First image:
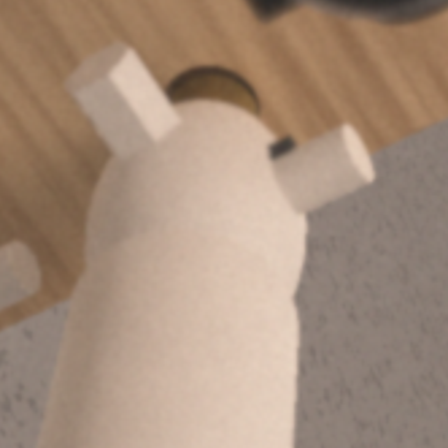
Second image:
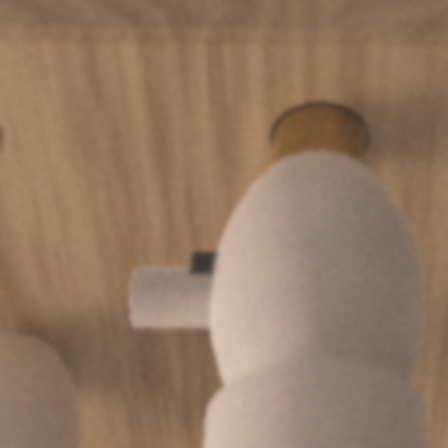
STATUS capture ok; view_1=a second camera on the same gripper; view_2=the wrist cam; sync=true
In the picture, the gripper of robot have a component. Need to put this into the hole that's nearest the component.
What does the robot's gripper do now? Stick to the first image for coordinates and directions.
It's lined up and straight, so push it straight in.
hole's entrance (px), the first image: (210, 109)
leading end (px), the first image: (213, 112)
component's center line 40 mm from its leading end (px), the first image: (170, 415)
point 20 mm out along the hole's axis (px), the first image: (193, 237)
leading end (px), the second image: (319, 136)
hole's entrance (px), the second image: (320, 137)
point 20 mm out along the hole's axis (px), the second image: (319, 309)
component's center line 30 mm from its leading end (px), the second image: (317, 415)
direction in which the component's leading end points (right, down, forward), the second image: [-0.04, -0.71, 0.70]
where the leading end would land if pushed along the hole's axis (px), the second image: (319, 134)
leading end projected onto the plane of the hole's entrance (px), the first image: (213, 111)
